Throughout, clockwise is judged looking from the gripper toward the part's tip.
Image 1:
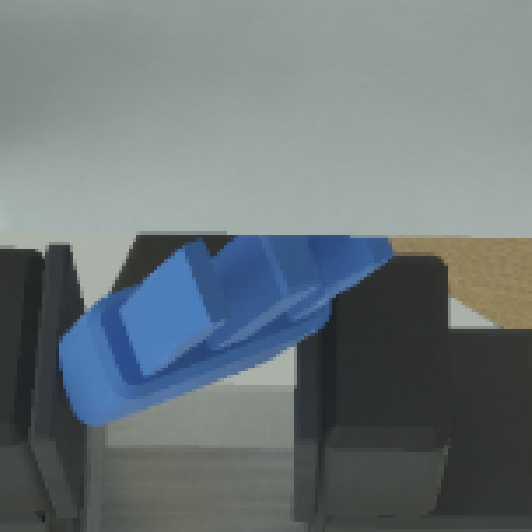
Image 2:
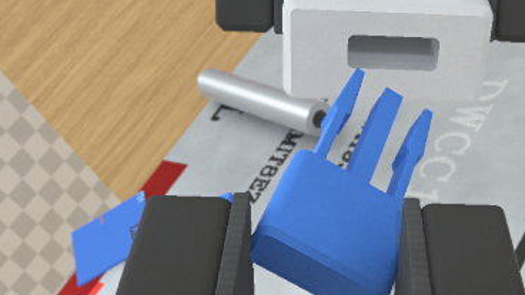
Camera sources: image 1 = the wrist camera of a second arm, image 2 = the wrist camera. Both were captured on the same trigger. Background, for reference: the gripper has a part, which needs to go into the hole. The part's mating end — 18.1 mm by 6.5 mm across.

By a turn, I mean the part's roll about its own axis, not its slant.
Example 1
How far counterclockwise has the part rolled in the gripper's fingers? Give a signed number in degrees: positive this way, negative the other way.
-23
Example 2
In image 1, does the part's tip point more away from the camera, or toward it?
Toward
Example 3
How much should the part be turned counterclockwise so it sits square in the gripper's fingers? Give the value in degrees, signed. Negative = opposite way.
23
